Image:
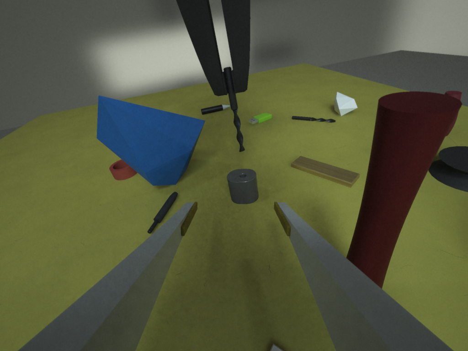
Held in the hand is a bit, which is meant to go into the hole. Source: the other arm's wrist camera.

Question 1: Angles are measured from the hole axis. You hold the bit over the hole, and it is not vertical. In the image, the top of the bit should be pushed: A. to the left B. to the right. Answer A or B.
B

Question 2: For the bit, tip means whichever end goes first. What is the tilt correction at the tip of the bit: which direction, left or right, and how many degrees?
Left, 2°

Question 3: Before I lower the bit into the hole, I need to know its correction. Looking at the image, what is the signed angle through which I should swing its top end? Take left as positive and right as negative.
-2°

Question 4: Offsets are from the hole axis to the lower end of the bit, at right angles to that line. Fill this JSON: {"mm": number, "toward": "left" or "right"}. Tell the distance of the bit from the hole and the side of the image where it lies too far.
{"mm": 2.5, "toward": "right"}

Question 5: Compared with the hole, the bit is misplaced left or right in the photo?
Right
